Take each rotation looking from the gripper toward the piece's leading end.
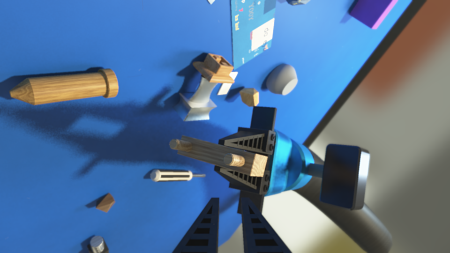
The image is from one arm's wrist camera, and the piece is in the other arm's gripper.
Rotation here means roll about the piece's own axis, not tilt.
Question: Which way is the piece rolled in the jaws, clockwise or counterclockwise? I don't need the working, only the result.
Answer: Counterclockwise
